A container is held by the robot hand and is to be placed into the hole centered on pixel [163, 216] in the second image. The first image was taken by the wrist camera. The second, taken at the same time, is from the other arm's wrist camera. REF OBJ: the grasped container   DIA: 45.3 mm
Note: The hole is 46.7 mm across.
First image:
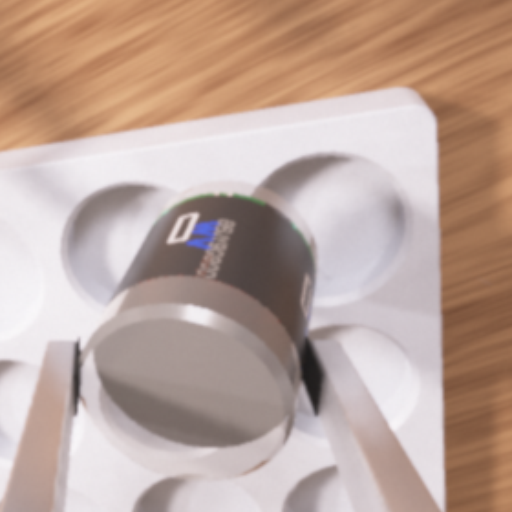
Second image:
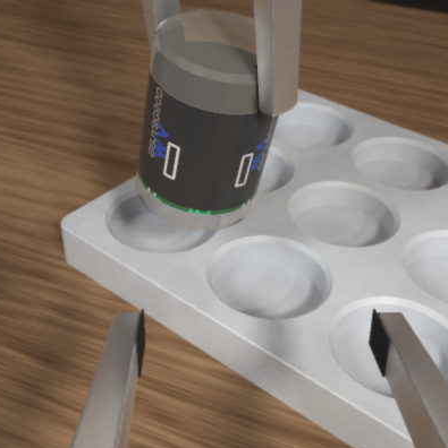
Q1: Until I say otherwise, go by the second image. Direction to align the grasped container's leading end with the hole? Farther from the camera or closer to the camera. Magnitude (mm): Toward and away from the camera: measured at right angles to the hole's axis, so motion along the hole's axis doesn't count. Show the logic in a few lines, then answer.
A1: The second image: leading end at (194, 193), hole at (163, 216)
The first image: leading end at (232, 255), hole at (325, 232)
Let g be the gap along the axis, d the offset away from the second image's camera, and s the offset to the right in the second image
s ≈ 12.6 mm
In the second image it looks 8.9 mm out along the axis: 0.8 g + 0.59 d - 0.02 s = 8.9
In the first image it looks -24.8 mm across the axis (right is positive): 0.57 d - 0.82 s = -24.8
Solving: g = 30.2 mm, d = -25.4 mm
=> 25.4 mm farther
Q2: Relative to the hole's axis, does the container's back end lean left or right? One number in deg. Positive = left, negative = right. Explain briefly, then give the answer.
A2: Leading end at (194, 193)
50 mm back along its center line: (218, 76)
If it were straight, that would be at (197, 69)
The difference has a component of 20.3 px right
At about 3.02 px/mm, that's 20.3 / 3.02 = 6.7 mm
Its back end leans asin(6.7 / 50) = 8° that way, so its leading end points left
=> -8
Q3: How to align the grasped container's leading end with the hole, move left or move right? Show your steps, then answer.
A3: Leading end at (194, 193), hole at (163, 216)
Gap along the axis ≈ 29.8 mm
Pushed straight in, it lands at (192, 253)
Its miss has a component of 29.7 px right
Scale that way ≈ 2.35 px/mm
Offset = 29.7 / 2.35 = 12.6 mm
=> left
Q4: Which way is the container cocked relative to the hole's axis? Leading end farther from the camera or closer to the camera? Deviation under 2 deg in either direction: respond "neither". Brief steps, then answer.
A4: Leading end at (194, 193)
50 mm back along its center line: (218, 76)
If it were straight, that would be at (197, 69)
The difference has a component of 5.6 px closer to the camera
At about 1.31 px/mm, that's 5.6 / 1.31 = 4.3 mm
Its back end leans asin(4.3 / 50) = 5° that way, so its leading end points farther from the camera
=> farther
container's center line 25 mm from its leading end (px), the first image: (214, 305)
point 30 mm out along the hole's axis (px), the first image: (335, 279)
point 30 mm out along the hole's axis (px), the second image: (162, 157)
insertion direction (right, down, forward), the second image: [-0.03, 0.75, 0.66]
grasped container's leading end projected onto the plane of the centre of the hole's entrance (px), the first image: (233, 212)
